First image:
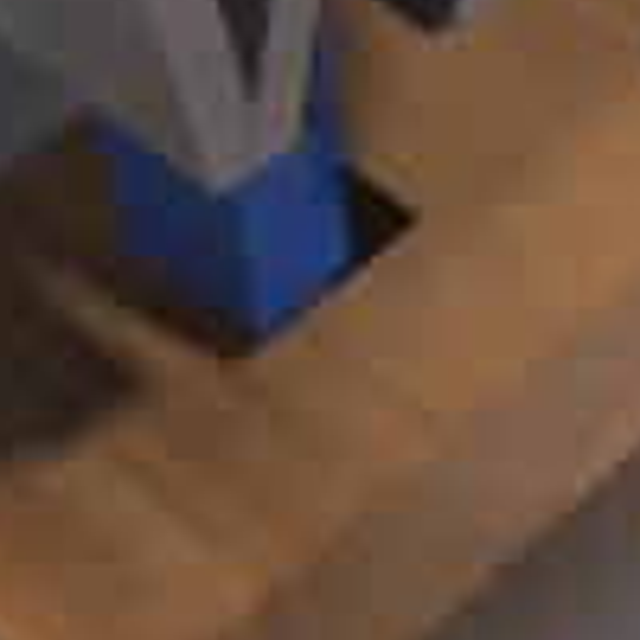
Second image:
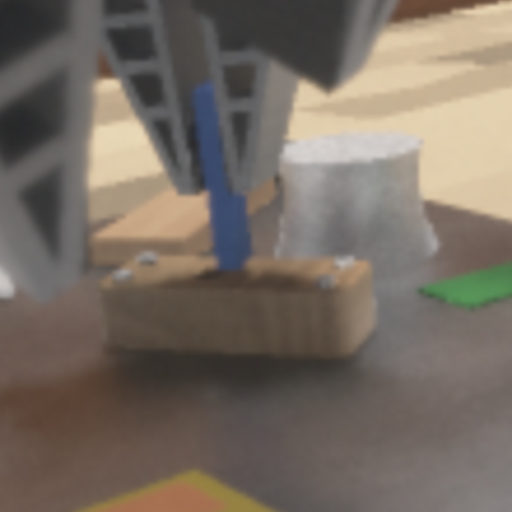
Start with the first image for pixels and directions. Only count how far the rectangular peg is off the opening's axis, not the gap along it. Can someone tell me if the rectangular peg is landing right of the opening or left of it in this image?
It's landing left of it.
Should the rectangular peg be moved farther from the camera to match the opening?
Yes
